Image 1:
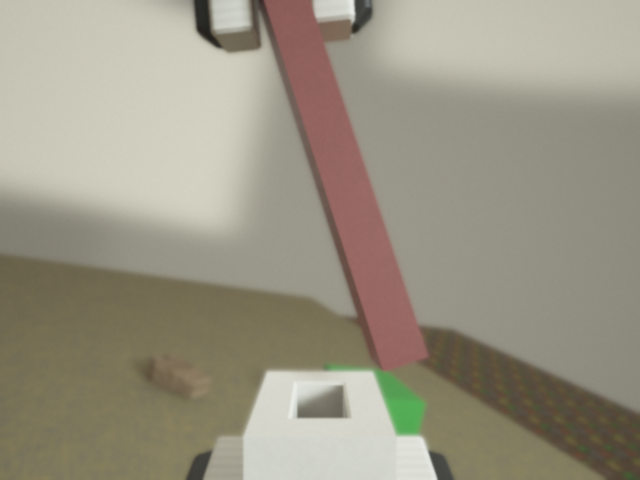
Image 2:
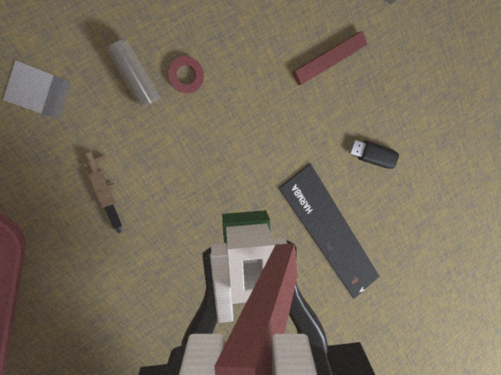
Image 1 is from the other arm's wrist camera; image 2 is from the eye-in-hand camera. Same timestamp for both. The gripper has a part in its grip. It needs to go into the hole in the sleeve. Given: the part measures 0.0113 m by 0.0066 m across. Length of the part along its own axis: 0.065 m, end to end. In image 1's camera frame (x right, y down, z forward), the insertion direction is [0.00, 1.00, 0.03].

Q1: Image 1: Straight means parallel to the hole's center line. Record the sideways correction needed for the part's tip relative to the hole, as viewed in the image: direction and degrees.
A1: Left, 18°

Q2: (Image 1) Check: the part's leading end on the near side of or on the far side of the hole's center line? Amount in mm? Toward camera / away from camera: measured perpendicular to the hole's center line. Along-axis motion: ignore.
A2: 8 mm to the far side

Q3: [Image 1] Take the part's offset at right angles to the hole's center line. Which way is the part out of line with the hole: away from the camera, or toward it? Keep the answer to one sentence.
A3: It is out of line away from the camera.

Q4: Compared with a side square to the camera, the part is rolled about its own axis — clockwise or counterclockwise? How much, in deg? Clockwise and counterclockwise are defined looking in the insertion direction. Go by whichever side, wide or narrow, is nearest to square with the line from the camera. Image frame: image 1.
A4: 9° counterclockwise

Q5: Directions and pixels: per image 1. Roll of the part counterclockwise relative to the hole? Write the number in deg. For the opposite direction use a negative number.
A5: 3

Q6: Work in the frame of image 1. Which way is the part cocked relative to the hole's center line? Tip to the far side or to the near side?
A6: near side

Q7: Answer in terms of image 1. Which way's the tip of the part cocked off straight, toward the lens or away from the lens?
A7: Toward

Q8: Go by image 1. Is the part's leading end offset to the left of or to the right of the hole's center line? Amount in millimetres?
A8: 11 mm right

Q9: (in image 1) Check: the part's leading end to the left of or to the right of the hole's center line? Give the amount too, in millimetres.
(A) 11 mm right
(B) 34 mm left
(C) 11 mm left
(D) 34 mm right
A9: A
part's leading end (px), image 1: (397,357)
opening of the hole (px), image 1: (320,398)
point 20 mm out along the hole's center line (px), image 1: (320,249)
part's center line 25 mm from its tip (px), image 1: (345,200)
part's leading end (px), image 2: (286,259)
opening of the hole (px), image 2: (253,275)
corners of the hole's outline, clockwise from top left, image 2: (242,261), (262,259), (263,288), (244,290)
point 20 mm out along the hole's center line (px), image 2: (259,308)
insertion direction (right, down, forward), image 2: [-0.09, -0.24, 0.97]
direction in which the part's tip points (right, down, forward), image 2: [0.22, -0.13, 0.97]
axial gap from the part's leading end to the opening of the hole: 3 mm
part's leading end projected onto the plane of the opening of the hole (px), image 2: (284,255)
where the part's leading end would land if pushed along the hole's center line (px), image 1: (397,380)
